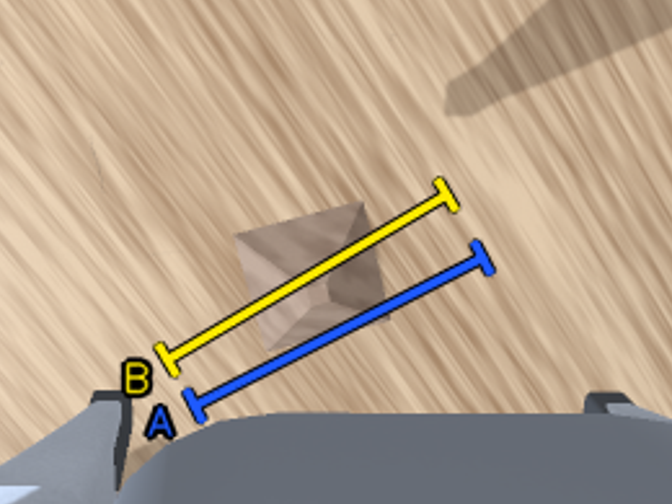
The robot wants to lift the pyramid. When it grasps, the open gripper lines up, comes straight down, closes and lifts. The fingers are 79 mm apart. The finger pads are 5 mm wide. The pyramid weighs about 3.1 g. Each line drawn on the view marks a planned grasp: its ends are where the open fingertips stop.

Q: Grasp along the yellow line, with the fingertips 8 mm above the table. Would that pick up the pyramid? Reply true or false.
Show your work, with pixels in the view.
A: Open fingertips: (167, 359) and (446, 194)
Way in: clear.
The fingers overlap it by 5 mm from their tips.
They meet a corner or a slope.
That's too steep for friction to hold.
Answer: false
